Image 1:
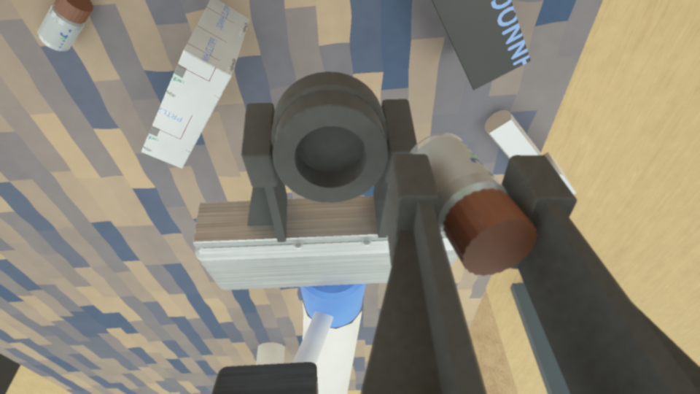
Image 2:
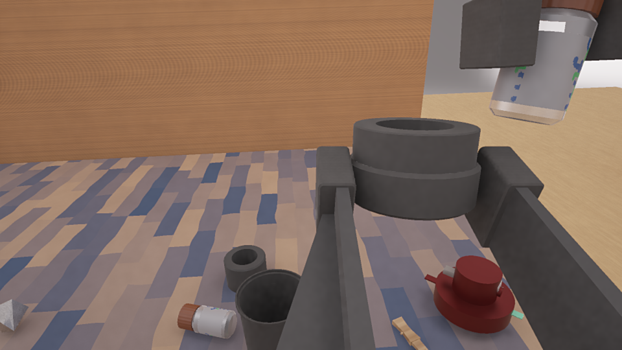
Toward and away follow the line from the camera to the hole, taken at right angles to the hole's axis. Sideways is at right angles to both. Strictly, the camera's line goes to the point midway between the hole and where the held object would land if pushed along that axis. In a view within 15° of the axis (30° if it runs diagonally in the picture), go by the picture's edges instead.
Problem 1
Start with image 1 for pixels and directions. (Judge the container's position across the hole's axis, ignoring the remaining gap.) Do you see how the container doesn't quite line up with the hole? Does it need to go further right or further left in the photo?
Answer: It needs to go further left.
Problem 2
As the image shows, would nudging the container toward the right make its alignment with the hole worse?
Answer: Yes
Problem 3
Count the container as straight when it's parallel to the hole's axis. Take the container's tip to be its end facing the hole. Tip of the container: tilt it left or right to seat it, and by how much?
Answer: Right by 8.4°
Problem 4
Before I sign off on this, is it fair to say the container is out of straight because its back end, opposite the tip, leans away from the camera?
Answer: Yes
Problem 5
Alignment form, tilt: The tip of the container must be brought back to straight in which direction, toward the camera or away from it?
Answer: The tip must be brought back 2.3° away from the camera.
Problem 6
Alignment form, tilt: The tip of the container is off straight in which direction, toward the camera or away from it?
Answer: The tip is off straight by 2.3° toward the camera.
